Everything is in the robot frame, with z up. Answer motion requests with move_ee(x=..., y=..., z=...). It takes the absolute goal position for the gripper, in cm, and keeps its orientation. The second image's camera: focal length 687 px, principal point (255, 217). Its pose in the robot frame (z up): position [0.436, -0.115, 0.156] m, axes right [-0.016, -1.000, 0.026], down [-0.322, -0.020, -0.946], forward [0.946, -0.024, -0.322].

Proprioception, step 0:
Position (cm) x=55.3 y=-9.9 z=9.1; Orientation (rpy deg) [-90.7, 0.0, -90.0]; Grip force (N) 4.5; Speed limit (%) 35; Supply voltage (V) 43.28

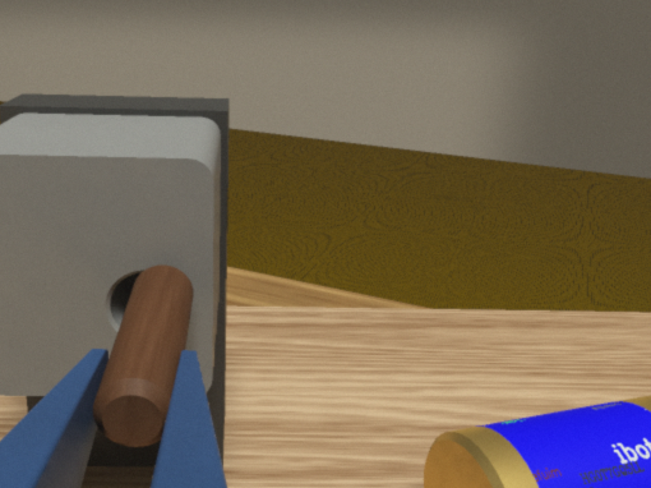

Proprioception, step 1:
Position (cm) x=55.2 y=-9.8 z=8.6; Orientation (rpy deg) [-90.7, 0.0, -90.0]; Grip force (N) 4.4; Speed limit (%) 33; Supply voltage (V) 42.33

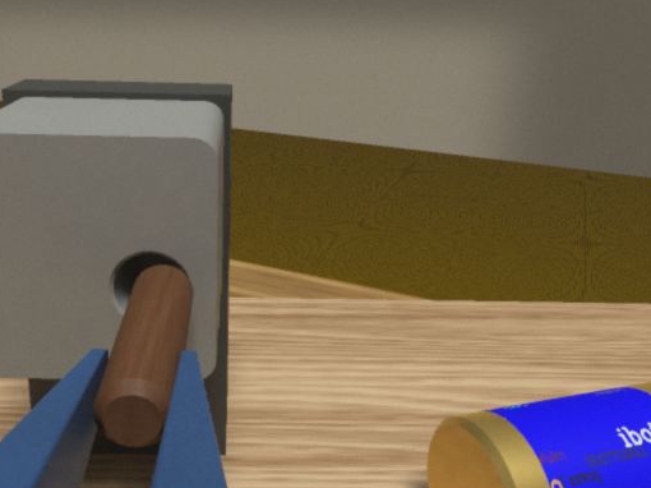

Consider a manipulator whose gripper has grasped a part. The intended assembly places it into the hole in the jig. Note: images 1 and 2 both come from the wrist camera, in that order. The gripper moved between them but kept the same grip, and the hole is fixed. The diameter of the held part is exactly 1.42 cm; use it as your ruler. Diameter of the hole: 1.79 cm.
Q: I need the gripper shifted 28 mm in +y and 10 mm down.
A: move_ee(x=55.2, y=-7.0, z=7.6)
